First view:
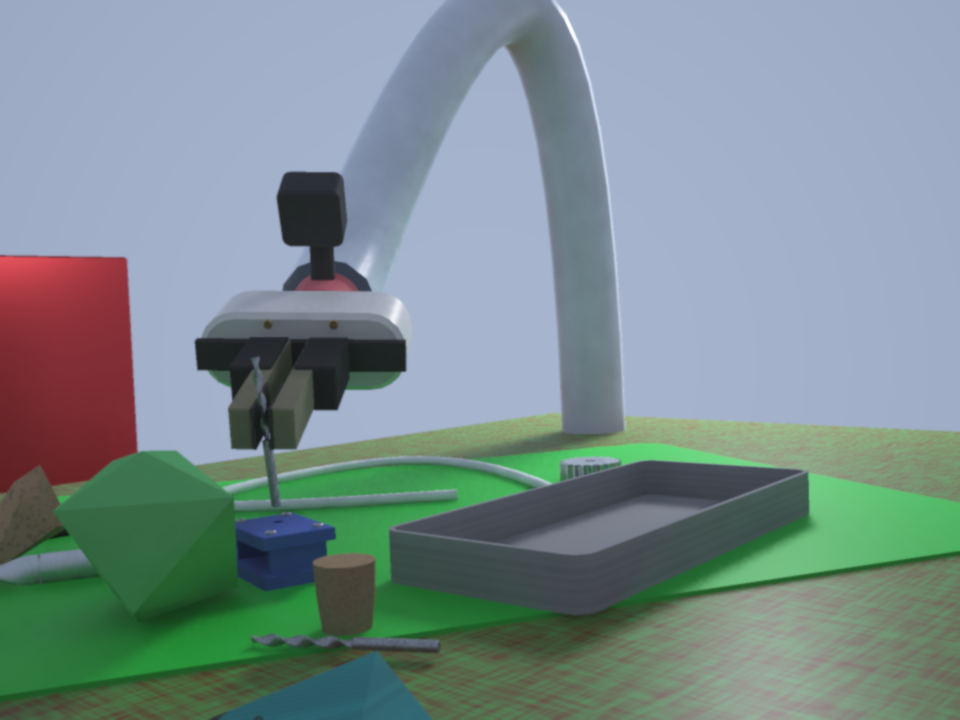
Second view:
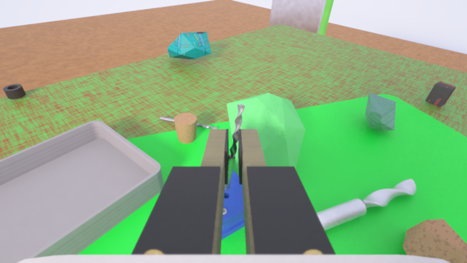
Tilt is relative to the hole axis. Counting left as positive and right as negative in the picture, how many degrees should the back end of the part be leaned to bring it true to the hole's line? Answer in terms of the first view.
-5°
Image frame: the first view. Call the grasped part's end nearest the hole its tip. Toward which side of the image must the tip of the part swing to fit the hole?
Left
